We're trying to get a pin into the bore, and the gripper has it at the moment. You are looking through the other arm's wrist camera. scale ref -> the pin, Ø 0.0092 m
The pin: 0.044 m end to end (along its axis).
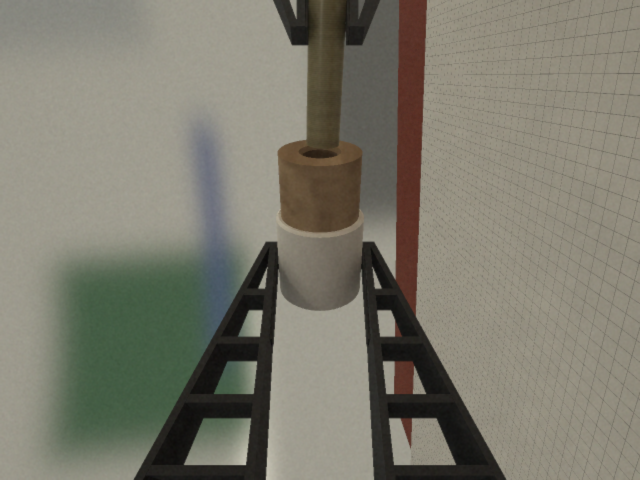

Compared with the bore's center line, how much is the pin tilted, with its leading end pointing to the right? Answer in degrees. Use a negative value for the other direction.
-1.8
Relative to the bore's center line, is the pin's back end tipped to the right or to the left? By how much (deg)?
Right, 1.8 degrees
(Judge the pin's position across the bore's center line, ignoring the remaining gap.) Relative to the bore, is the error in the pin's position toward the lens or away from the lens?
Away from the lens
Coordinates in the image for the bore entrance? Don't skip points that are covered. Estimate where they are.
(319, 151)
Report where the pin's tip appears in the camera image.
(322, 144)
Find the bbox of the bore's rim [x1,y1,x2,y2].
[302, 146, 337, 157]
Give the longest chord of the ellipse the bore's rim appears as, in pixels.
35 px
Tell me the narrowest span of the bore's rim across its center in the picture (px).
11 px
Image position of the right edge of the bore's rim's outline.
(337, 151)
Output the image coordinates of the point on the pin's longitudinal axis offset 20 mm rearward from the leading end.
(325, 66)
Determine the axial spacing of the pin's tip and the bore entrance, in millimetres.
1.3 mm
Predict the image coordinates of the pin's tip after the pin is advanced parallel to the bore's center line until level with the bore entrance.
(322, 148)
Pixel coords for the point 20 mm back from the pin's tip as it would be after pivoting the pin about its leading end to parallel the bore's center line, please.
(322, 66)
